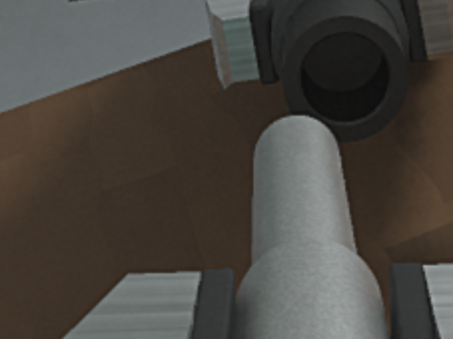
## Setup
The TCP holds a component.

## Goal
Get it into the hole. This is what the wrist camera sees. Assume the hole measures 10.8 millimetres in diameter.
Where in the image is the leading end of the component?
(296, 158)
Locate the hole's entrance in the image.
(345, 79)
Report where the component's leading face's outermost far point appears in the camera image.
(299, 201)
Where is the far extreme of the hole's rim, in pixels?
(348, 123)
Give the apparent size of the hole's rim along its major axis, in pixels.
89 px
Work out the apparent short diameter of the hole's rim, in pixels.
87 px
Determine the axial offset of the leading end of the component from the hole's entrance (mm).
21.1 mm
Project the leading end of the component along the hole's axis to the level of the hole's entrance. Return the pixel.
(295, 82)
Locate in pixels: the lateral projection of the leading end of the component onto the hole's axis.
(355, 154)
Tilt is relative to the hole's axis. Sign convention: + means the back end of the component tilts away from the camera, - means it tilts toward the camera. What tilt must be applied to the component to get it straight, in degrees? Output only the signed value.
+2
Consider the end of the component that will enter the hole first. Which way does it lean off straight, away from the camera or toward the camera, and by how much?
Away from the camera, 2°
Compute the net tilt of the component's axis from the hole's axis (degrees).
2 degrees
